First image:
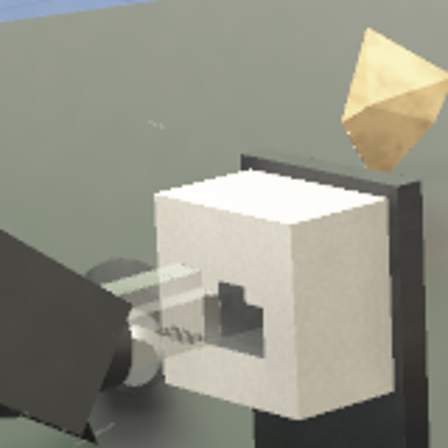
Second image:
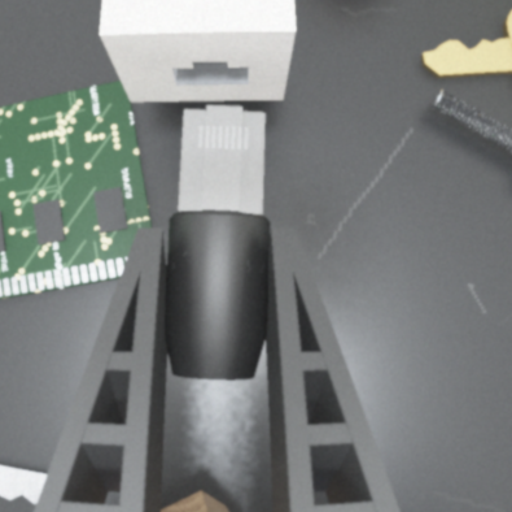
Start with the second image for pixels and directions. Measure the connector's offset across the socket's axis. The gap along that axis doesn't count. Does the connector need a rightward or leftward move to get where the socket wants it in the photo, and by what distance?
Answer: Leftward, 2.0 mm
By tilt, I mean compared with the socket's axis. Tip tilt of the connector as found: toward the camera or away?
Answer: As found, the tip is tilted 2° toward the camera.
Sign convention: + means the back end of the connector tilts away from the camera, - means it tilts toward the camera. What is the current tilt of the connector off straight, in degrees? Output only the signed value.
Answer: +2
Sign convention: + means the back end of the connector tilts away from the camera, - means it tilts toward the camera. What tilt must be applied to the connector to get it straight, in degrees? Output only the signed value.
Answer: -2
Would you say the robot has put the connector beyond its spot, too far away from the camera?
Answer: No
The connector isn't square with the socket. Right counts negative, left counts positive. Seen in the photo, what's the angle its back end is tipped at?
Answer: 2°
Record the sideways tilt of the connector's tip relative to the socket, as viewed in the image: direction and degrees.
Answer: Right, 2°
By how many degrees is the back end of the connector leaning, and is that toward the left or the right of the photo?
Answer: 2°, toward the left.
